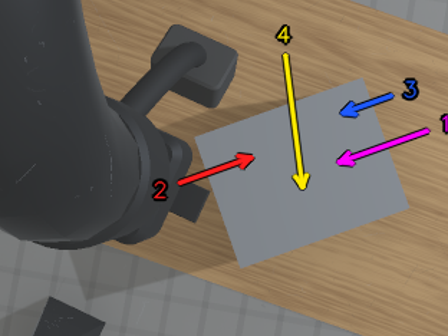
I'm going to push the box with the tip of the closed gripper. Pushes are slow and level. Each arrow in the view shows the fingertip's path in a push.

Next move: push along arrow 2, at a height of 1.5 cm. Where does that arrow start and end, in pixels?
From (179, 182) to (250, 157)

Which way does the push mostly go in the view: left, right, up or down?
right

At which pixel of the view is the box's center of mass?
(301, 172)

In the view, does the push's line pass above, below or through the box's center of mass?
Above it

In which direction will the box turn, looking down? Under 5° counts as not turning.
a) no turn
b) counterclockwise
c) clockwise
c
